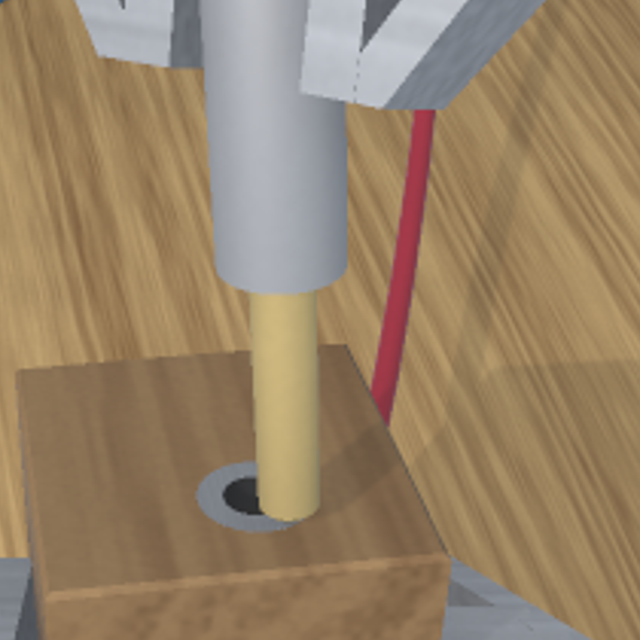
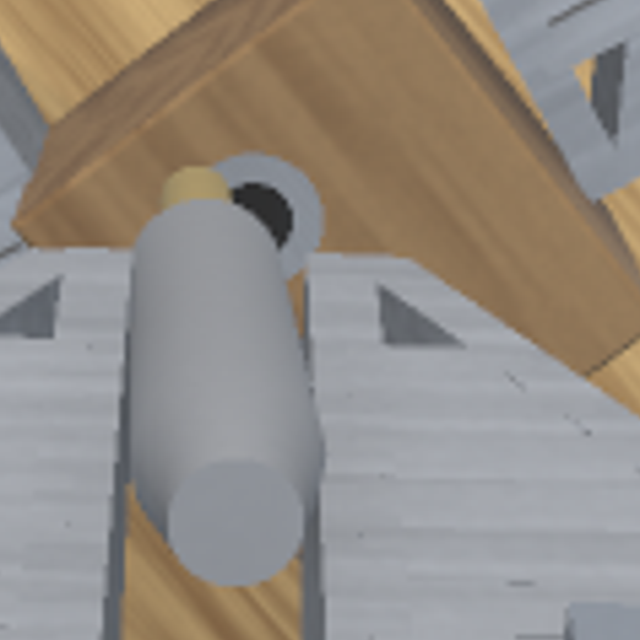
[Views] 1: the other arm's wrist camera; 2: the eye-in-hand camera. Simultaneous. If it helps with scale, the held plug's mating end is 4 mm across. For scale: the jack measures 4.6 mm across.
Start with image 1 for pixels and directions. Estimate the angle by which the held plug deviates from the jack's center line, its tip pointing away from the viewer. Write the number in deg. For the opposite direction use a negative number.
1

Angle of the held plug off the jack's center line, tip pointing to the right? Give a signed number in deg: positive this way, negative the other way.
4

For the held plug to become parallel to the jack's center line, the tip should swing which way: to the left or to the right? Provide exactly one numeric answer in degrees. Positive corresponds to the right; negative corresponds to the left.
-4

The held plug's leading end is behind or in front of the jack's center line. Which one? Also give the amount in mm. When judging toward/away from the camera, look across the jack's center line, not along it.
3 mm in front

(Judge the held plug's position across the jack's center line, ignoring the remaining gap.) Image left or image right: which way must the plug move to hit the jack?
Image left

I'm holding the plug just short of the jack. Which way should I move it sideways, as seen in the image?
Left.
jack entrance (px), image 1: (256, 496)
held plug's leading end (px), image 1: (289, 509)
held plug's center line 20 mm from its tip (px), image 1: (280, 233)
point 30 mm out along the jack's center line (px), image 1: (271, 69)
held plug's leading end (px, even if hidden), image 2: (195, 197)
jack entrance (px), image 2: (253, 221)
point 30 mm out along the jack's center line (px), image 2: (249, 387)
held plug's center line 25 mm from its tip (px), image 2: (209, 307)
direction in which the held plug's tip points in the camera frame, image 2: [-0.07, -0.29, 0.95]
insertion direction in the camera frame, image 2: [-0.02, -0.33, 0.94]
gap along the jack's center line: 1 mm
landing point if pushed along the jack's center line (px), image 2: (196, 192)
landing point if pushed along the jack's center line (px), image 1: (288, 523)
